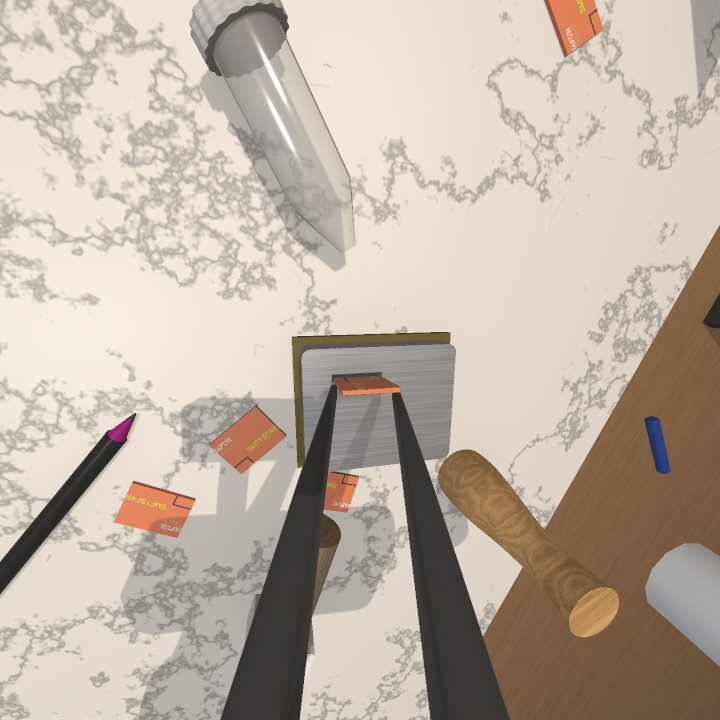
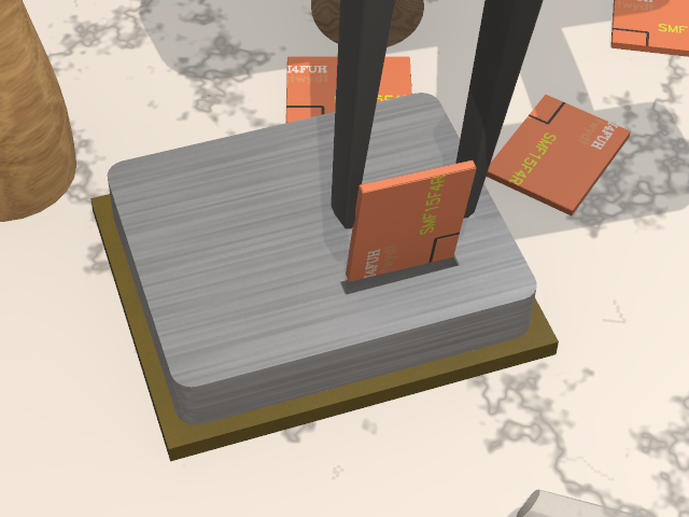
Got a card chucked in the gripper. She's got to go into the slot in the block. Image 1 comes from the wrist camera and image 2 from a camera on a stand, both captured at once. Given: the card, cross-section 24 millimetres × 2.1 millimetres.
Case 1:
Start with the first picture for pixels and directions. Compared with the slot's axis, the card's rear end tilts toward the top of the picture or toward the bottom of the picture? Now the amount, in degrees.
Up, 6.7 deg
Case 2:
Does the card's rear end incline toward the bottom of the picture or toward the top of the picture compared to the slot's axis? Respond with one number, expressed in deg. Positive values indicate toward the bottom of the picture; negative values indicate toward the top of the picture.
-6.7
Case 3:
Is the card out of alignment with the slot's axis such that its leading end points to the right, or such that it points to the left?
Right
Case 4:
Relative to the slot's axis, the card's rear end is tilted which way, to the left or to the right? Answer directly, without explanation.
Left
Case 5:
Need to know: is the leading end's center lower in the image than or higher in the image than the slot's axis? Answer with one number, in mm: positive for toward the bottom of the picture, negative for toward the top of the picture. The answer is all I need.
0.5
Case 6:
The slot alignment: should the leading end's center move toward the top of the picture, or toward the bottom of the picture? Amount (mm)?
Up, 0.5 mm
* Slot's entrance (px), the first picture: (357, 377)
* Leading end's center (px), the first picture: (357, 379)
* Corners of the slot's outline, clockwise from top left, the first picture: (331, 375), (381, 372), (381, 379), (331, 382)
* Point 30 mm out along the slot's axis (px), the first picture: (372, 396)
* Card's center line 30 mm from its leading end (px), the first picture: (370, 390)
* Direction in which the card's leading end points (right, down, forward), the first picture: [-0.19, -0.10, 0.98]
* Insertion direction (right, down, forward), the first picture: [-0.22, -0.22, 0.95]
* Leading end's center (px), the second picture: (399, 265)
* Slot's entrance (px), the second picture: (399, 272)
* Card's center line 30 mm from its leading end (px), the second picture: (417, 182)
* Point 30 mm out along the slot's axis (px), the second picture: (406, 177)
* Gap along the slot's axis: 1.6 mm
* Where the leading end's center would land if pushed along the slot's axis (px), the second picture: (399, 270)
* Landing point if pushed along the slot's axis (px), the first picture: (356, 378)
